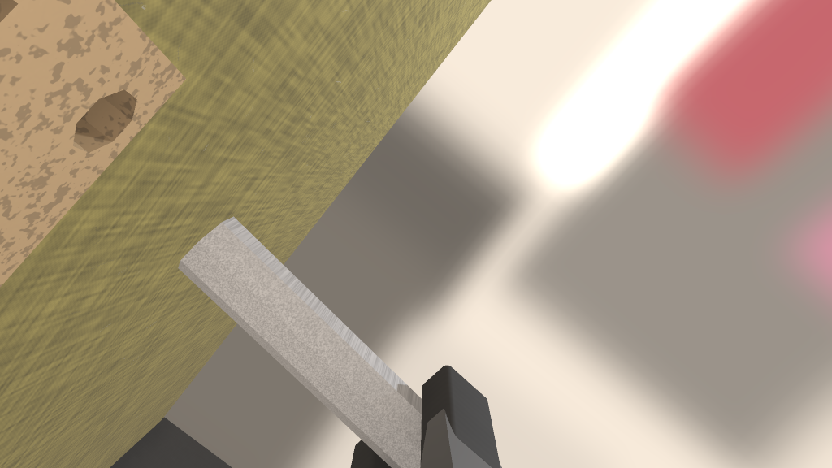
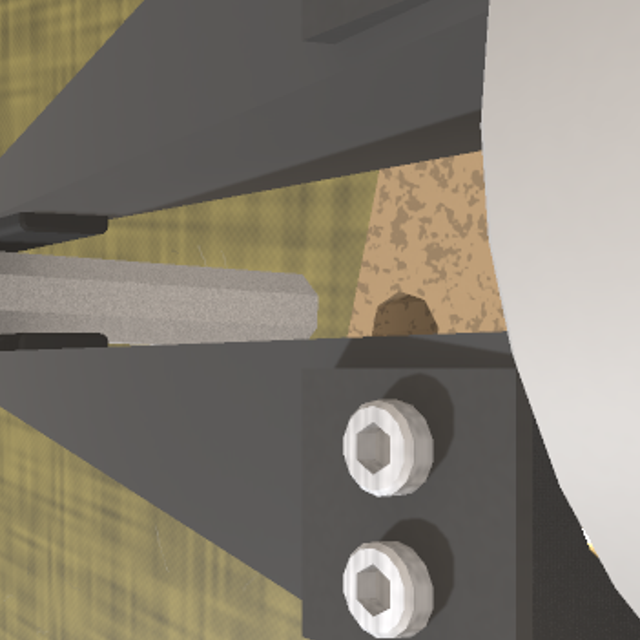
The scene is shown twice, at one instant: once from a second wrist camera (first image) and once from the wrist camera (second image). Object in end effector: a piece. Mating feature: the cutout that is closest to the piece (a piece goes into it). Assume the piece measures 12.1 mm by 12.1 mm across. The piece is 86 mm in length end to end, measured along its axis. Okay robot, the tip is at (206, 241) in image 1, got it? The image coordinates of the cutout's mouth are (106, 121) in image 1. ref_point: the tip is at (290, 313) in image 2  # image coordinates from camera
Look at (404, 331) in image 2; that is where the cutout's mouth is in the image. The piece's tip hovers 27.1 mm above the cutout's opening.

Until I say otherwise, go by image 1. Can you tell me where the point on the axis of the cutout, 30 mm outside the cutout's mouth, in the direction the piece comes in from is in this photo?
(240, 226)
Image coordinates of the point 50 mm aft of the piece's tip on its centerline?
(400, 426)
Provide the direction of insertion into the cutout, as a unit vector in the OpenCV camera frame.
[-0.78, -0.62, -0.06]
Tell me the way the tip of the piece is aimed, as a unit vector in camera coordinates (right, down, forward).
[-0.69, -0.71, -0.12]
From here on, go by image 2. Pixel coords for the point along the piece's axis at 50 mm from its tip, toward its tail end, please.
(15, 296)
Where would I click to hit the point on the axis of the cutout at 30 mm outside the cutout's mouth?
(269, 348)
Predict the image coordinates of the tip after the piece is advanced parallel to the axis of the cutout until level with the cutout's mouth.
(412, 299)
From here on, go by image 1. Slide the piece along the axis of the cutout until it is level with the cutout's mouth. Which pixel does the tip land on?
(82, 146)
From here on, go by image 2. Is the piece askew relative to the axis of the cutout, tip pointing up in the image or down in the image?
Down
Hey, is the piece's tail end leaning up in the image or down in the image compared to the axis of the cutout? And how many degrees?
Up, 8°
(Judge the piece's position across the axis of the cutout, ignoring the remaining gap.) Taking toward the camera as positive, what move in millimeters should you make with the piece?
-2 mm
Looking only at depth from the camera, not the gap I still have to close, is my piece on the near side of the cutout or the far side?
It's on the near side.
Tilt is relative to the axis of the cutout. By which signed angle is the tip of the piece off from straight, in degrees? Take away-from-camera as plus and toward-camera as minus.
-2°
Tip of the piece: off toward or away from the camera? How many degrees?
Toward, 2°
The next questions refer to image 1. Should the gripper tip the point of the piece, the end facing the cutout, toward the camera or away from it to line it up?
Away from it
